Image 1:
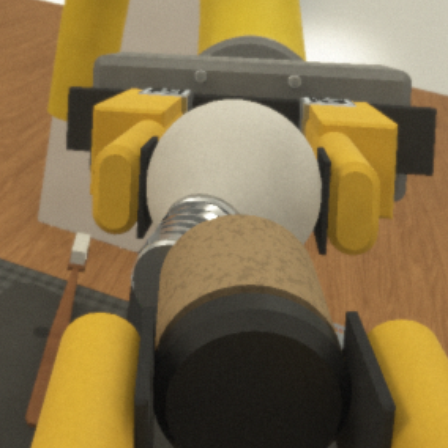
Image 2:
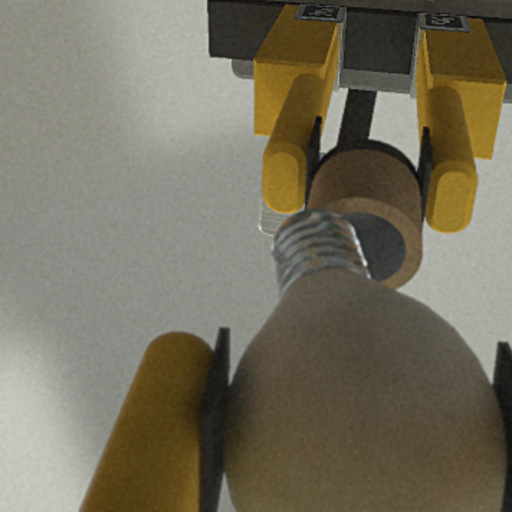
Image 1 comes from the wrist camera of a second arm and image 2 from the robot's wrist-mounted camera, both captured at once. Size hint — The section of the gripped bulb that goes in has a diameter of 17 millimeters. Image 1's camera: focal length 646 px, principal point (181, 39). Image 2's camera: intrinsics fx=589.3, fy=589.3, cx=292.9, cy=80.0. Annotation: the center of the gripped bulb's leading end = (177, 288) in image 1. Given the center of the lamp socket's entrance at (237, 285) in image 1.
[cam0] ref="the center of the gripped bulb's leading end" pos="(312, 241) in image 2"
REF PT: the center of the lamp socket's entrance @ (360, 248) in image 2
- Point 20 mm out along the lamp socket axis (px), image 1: (229, 221)
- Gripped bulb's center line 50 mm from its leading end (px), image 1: (244, 166)
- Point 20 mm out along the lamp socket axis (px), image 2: (353, 327)
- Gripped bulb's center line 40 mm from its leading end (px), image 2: (362, 437)
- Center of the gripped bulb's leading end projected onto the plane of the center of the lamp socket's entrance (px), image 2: (314, 233)
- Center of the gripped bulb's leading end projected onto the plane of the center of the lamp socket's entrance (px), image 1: (177, 297)
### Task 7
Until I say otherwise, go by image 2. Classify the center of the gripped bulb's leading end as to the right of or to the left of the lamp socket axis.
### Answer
Left
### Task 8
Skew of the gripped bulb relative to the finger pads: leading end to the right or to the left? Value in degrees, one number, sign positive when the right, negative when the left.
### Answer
-10
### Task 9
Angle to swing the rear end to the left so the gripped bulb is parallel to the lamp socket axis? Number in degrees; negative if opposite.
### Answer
17
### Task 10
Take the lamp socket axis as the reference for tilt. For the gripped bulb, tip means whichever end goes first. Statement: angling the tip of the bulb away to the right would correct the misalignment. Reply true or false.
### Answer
true
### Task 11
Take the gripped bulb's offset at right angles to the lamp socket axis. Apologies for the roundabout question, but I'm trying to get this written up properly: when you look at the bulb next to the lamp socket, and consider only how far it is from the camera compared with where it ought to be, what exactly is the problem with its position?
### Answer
It's too close to the camera
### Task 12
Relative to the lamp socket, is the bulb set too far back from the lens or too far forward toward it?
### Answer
Too far forward toward the lens, 1.9 mm.
